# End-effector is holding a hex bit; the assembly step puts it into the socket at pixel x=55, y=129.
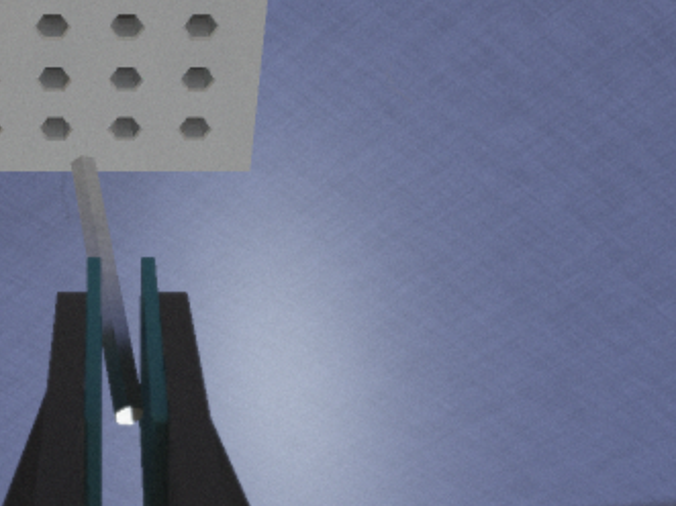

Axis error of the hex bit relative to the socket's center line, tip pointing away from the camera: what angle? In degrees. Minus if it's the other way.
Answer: -1

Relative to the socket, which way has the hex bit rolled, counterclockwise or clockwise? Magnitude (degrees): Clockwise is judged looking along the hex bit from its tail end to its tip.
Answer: 23 deg clockwise

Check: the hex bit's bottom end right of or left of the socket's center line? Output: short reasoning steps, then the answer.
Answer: Tip at (83, 163), socket at (55, 129)
Gap along the axis ≈ 10.9 mm
Pushed straight in, it lands at (84, 103)
Its miss has a component of 28.3 px right
Scale that way ≈ 7.6 px/mm
Offset = 28.3 / 7.6 = 3.7 mm
Final answer: Right

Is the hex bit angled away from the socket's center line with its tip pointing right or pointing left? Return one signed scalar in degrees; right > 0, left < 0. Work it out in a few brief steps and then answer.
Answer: Tip at (83, 163)
30 mm back along its center line: (123, 382)
If it were straight, that would be at (79, 380)
The difference has a component of 44.6 px right
At about 9.97 px/mm, that's 44.6 / 9.97 = 4.5 mm
Its tail end leans asin(4.5 / 30) = 9° that way, so its tip points left
Final answer: -9

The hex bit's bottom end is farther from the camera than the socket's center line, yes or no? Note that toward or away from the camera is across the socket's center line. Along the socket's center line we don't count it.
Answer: No

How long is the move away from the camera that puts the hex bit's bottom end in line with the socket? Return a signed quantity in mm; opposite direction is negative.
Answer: +4.7
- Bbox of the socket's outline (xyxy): [40, 119, 70, 139]
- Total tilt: 9 deg
